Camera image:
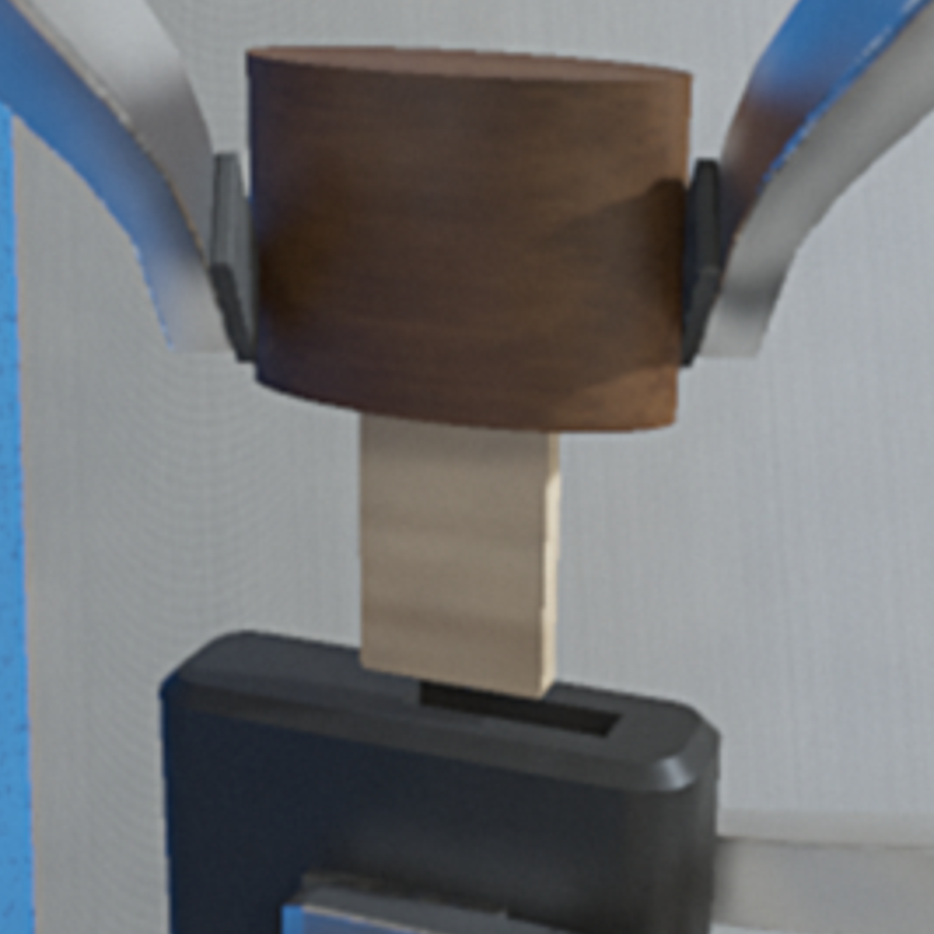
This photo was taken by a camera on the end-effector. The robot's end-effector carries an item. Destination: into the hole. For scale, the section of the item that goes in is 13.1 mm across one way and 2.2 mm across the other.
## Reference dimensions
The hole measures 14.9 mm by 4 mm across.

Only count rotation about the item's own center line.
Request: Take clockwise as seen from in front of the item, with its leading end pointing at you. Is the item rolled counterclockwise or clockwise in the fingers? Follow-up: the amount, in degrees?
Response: counterclockwise, 21 degrees
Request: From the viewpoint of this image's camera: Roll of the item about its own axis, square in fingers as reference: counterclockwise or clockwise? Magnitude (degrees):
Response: clockwise, 21 degrees
